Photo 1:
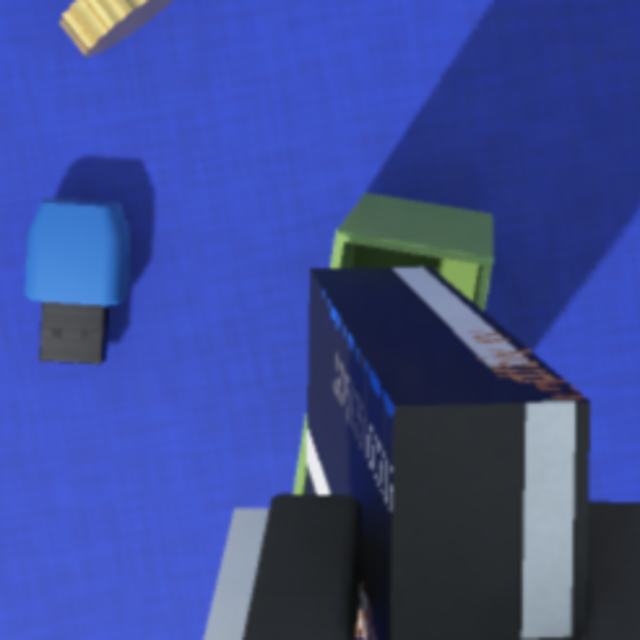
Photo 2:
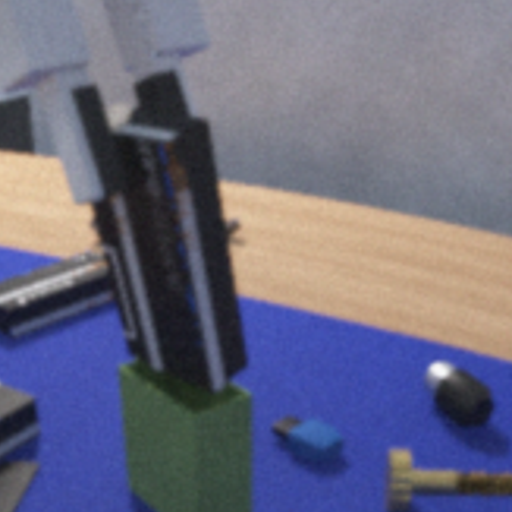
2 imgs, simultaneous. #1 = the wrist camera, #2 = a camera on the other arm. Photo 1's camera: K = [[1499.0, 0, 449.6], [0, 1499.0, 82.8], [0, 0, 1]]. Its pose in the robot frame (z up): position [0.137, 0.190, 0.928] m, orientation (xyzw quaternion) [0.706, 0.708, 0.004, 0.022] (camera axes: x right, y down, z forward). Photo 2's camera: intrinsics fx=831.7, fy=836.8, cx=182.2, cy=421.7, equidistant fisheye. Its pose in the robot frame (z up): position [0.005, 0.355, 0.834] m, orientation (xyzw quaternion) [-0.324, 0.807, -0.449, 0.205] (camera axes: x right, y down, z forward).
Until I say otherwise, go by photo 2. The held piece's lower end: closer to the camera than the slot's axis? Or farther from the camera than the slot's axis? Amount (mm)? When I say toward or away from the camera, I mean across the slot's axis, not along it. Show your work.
Photo 2: tip at [187, 360], slot at [182, 378]
Photo 1: tip at [368, 405], slot at [389, 395]
Let g be the gap along the axis, d the offset away from photo 2's camera, and s the offset to the right in photo 2
s ≈ 1.9 mm
In photo 2 it looks 6.3 mm out along the axis: 0.88 g + 0.47 d = 6.3
In photo 1 it looks 2.2 mm out along the axis: 0.25 g + 0.85 d - 0.47 s = 2.2
Solving: g = 6.2 mm, d = 1.8 mm
So: 1.8 mm farther
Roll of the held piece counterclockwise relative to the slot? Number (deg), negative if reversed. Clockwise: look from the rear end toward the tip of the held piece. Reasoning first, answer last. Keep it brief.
Across its tip, its midline runs from [168, 374] to [205, 347]
Matched to the slot, that would run from [166, 373] to [207, 348]
So it's rolled about 8° counterclockwise
So: 8
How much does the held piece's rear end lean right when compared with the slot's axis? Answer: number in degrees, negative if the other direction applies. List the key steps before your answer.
Tip at [187, 360]
50 mm back along its center line: [160, 236]
If it were straight, that would be at [181, 224]
The difference has a component of 21.0 px left
At about 3.07 px/mm, that's 21.0 / 3.07 = 6.8 mm
Its rear end leans asin(6.8 / 50) = 8° that way, so its tip points right
So: -8
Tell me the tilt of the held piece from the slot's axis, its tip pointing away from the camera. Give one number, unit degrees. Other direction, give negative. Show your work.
If it were straight, the held piece would be seen about 63° from end-on
It's seen about 55° from end-on
Its rear end leans 63 - 55 = 8° closer to the camera, so its tip points farther from the camera
So: 8
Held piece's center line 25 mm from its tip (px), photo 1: [392, 448]
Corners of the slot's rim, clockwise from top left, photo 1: [343, 241], [482, 265], [435, 548], [297, 525]
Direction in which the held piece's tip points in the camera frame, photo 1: [-0.18, -0.02, 0.98]
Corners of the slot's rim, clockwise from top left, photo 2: [122, 365], [171, 348], [247, 393], [195, 413]
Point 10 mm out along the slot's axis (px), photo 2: [181, 353]
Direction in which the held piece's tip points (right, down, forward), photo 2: [0.17, 0.76, 0.63]
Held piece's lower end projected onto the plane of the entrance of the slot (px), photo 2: [187, 376]
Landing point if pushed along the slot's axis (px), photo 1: [372, 395]
